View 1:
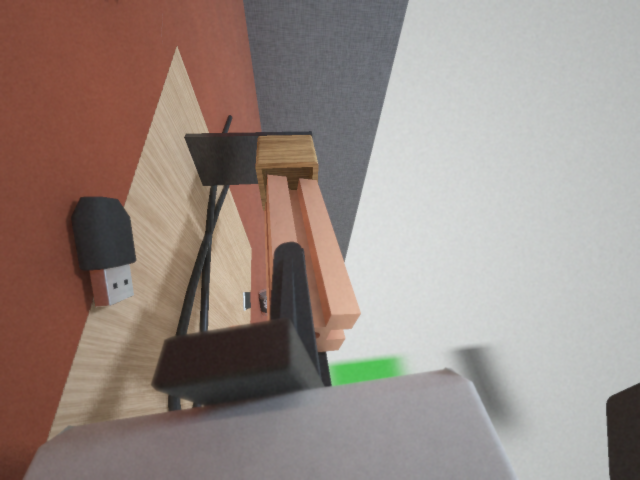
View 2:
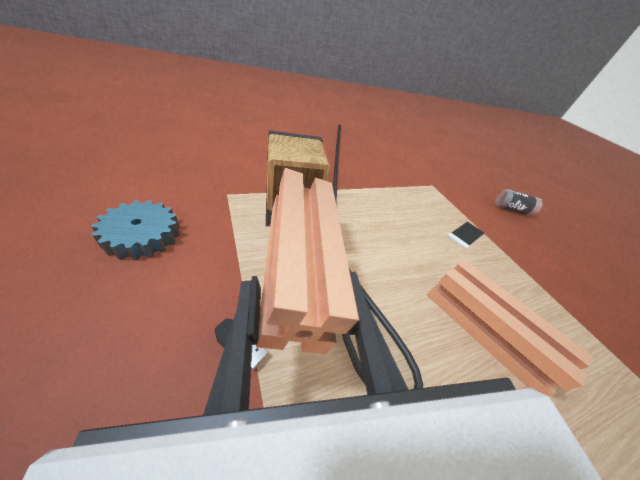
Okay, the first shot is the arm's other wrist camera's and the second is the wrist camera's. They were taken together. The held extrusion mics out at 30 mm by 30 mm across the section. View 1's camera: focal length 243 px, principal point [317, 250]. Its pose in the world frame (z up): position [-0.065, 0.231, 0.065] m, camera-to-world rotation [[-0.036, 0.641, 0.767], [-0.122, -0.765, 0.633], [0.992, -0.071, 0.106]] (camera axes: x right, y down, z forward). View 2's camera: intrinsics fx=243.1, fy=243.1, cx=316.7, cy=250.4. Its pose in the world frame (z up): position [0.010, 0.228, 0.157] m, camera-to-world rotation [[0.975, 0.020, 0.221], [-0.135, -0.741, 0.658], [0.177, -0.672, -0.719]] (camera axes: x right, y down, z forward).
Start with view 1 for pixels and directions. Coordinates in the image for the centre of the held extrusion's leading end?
[289, 198]
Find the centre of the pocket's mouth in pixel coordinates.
[288, 189]
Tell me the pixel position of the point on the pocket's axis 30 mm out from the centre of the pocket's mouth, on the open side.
[291, 220]
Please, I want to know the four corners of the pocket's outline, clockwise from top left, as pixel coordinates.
[261, 168], [312, 166], [311, 206], [267, 208]
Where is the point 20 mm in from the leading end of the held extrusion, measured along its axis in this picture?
[292, 217]
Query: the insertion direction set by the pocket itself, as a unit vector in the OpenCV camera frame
[-0.12, -0.76, 0.63]
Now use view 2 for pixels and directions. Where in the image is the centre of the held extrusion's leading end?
[301, 196]
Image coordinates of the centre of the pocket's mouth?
[297, 189]
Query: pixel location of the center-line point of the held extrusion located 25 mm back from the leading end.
[301, 219]
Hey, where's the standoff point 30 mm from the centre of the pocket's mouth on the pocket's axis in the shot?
[301, 218]
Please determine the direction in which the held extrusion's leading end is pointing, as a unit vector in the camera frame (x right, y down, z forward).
[-0.06, -0.71, 0.71]
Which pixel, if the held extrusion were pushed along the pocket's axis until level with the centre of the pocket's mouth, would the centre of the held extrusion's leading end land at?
[300, 189]
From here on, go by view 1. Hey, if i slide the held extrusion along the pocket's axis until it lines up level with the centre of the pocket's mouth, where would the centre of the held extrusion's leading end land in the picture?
[288, 191]
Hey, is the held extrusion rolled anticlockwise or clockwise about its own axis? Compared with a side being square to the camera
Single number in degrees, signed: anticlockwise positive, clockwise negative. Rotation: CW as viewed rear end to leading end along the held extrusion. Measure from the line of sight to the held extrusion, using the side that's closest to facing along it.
-16
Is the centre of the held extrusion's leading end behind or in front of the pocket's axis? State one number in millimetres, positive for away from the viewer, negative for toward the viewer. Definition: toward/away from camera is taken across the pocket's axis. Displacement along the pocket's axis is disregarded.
2
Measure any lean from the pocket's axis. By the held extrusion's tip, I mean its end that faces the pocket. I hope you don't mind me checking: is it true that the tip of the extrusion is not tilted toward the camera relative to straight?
Yes
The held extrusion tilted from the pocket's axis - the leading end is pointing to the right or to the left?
left
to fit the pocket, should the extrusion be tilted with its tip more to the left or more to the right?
right
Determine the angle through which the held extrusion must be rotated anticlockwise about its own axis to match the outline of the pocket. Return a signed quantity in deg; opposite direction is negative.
11
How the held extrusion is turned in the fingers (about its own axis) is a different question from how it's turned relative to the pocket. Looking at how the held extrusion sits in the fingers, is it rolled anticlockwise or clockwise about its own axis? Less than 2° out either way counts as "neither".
clockwise
